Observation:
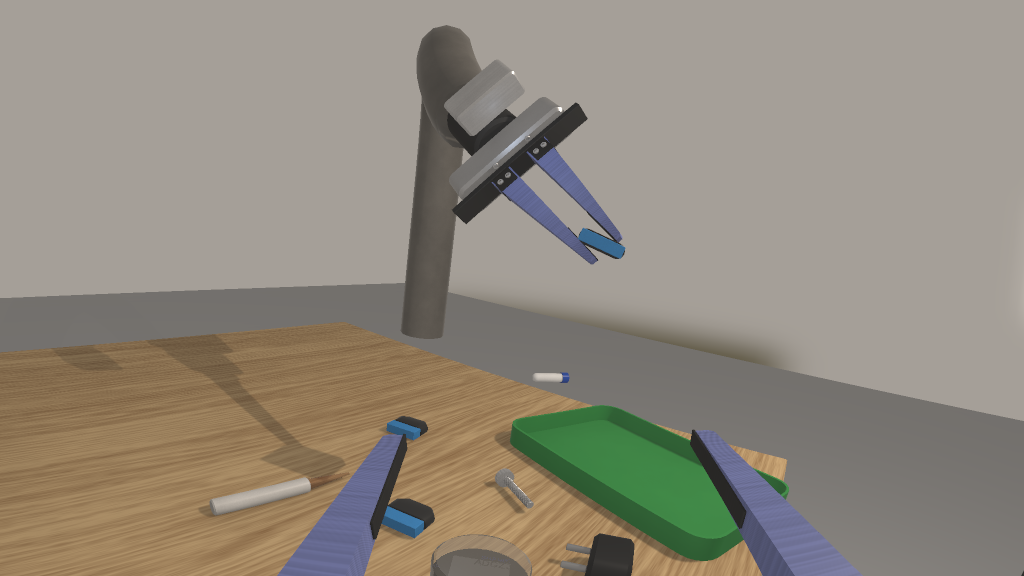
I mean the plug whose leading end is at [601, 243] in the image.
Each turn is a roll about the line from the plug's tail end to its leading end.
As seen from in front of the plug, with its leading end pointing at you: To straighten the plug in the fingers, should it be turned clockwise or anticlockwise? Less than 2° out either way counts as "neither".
clockwise

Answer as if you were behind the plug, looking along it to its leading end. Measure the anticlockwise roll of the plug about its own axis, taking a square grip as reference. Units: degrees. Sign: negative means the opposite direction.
-24

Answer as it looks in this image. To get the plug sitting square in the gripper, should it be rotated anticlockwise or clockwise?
clockwise
